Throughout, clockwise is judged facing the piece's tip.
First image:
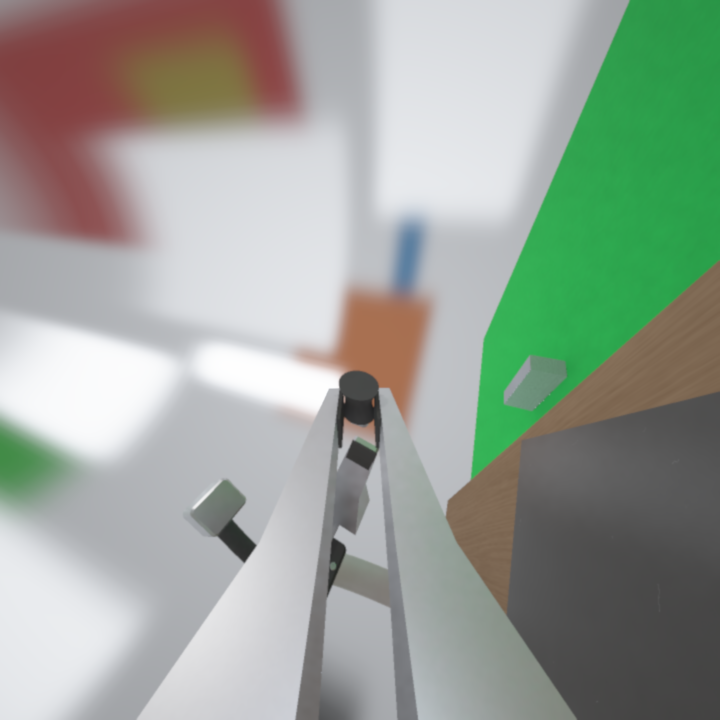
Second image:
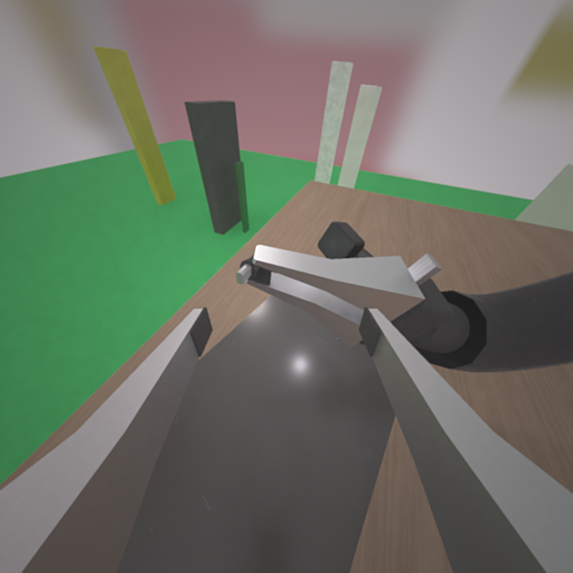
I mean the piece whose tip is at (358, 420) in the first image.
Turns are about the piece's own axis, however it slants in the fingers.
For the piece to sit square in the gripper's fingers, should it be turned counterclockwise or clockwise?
Clockwise
